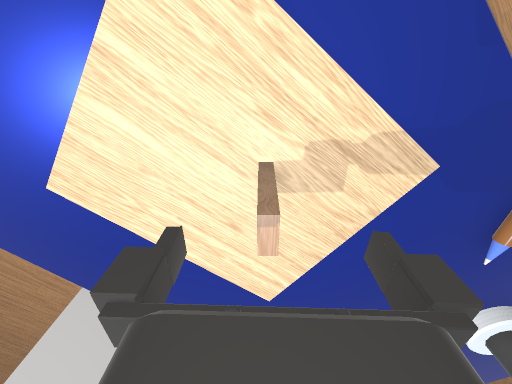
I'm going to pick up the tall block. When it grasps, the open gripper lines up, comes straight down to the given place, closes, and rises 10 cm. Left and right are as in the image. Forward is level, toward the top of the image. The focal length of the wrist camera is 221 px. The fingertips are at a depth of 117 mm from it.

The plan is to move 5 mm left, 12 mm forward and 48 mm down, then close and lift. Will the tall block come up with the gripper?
No.

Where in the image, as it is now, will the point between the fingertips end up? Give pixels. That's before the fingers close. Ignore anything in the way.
[265, 181]

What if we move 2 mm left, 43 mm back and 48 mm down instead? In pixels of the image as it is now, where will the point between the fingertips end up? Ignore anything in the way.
[267, 242]

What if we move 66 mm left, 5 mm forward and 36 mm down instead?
[173, 197]

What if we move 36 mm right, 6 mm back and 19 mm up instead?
[355, 280]

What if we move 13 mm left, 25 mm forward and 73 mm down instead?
[255, 151]
